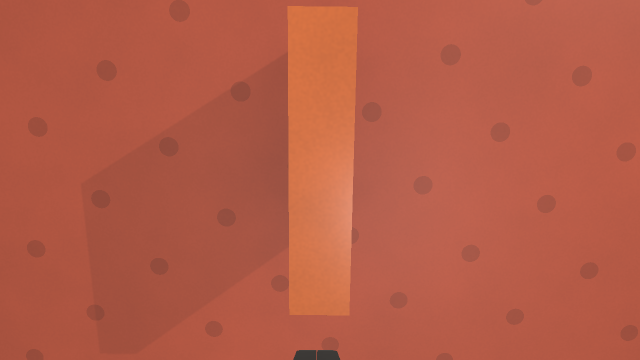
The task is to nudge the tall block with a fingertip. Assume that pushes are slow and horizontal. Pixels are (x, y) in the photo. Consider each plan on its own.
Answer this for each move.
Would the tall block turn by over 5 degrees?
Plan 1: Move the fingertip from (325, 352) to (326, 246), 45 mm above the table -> No.
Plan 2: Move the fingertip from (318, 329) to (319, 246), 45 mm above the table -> No.
